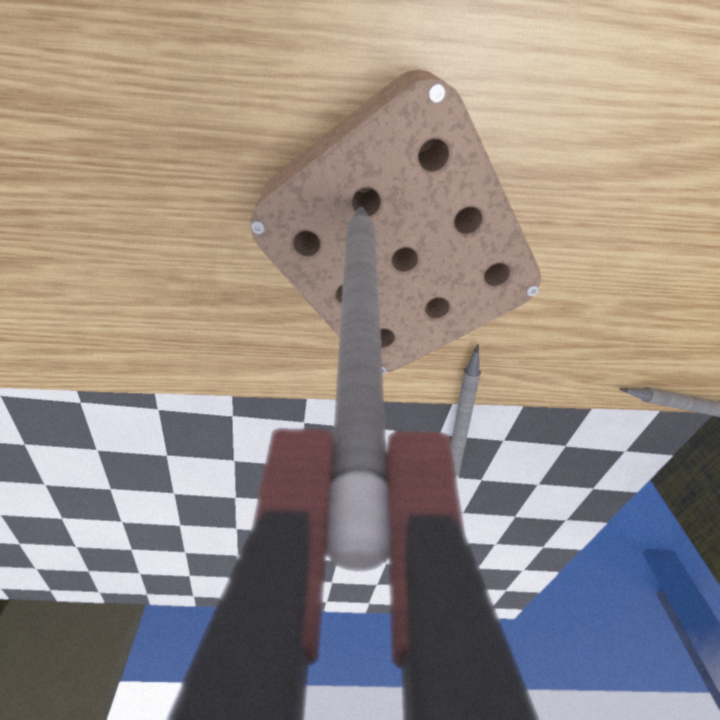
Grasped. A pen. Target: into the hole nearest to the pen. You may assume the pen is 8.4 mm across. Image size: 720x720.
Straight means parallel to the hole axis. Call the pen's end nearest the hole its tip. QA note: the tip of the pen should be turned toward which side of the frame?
Left
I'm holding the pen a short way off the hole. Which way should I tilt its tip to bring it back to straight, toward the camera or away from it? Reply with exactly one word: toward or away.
away
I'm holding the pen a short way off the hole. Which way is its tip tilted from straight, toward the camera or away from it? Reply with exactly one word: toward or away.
toward
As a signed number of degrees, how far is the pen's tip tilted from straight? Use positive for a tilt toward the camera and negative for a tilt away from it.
+3°
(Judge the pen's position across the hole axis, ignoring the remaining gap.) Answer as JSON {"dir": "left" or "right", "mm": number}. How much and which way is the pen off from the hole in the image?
{"dir": "left", "mm": 2}
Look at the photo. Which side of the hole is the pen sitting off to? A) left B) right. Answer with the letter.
A
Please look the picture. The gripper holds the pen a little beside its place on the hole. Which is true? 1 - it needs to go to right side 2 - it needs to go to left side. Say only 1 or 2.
1
